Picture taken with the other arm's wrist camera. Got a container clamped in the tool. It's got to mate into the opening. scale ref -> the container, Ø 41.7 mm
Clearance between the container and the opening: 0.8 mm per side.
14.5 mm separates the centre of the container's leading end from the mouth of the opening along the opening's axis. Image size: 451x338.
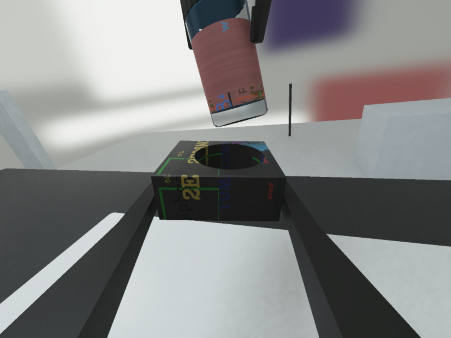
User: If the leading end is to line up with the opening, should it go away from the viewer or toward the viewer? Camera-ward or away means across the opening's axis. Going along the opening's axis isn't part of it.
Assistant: toward
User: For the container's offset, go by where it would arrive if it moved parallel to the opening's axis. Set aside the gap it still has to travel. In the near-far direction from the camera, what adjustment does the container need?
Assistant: Move it nearer the camera.
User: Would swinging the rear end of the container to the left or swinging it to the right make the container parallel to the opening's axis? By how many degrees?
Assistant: right, 16°
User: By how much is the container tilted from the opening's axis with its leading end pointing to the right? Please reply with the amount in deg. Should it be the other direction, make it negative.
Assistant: 16
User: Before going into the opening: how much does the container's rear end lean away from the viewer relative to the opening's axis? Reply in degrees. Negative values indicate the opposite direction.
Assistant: 9
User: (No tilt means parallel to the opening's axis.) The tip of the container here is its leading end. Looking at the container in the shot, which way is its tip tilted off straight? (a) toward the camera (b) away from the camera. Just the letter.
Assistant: a
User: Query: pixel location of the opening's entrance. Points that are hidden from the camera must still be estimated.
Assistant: [229, 154]
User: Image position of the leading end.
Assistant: [240, 120]
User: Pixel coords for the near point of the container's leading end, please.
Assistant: [240, 122]
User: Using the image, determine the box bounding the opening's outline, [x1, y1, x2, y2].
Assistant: [194, 143, 264, 169]
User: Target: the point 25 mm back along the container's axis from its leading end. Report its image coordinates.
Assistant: [232, 86]
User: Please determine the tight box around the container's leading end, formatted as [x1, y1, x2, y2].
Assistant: [216, 114, 265, 127]
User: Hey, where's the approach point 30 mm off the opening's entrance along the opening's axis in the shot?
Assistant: [230, 103]
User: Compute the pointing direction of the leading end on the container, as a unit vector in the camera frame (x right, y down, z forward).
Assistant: [0.26, 0.93, 0.26]
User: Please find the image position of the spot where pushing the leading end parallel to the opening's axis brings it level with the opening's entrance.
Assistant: [239, 139]
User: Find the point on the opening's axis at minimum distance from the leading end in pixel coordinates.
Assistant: [229, 131]
